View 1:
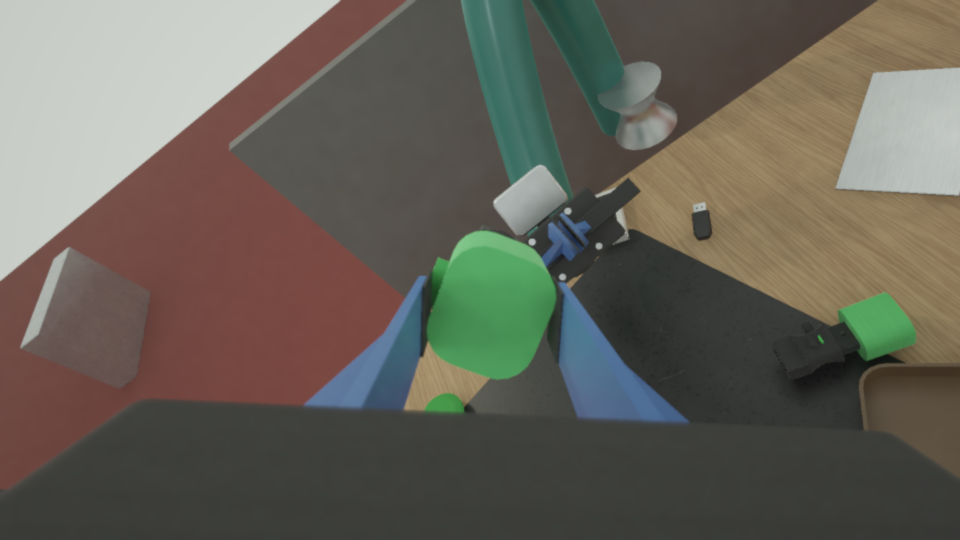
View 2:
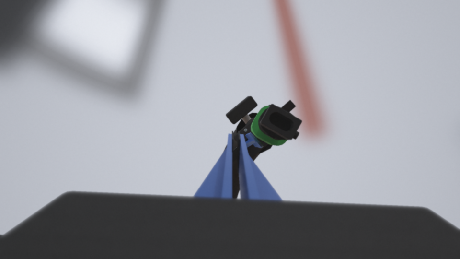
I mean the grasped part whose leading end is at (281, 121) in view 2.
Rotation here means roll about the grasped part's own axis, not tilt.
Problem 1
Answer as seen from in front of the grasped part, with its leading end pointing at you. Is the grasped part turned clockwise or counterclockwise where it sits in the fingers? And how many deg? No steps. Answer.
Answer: Counterclockwise, 18 degrees
